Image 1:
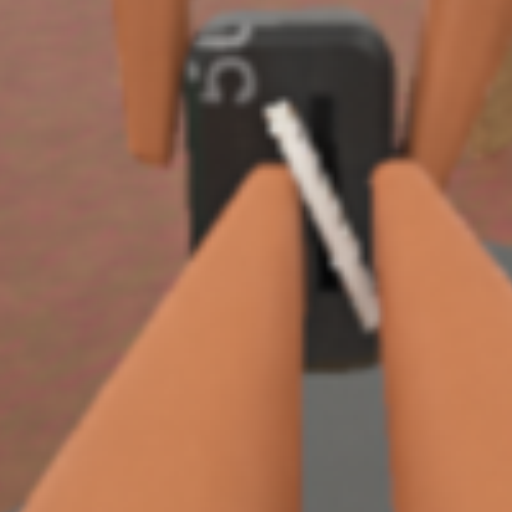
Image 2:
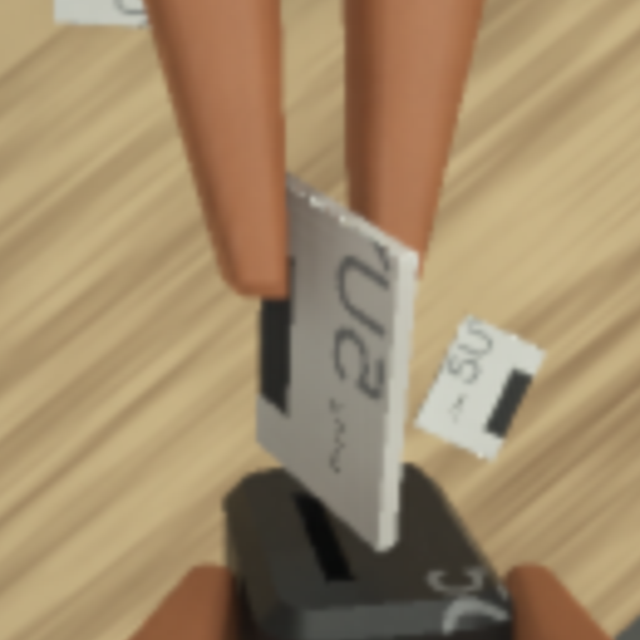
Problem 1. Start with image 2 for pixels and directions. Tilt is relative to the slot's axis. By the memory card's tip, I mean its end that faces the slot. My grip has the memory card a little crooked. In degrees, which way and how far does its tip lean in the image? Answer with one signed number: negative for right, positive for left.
3°
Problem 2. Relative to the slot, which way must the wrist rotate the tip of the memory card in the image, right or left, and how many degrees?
Right, 3 degrees
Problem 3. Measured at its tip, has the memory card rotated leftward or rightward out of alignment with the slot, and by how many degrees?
Leftward, 3°
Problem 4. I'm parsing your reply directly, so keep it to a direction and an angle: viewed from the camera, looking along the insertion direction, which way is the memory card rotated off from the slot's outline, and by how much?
counterclockwise 23°
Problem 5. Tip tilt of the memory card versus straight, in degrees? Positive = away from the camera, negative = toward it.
+11°
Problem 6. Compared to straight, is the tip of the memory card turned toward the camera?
No
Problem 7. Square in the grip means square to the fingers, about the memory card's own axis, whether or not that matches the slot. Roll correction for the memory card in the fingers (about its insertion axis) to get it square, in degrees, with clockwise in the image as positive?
23°
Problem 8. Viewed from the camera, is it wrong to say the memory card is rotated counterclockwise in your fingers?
No
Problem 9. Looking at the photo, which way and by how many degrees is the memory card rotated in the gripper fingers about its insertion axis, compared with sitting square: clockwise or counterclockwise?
counterclockwise, 23°
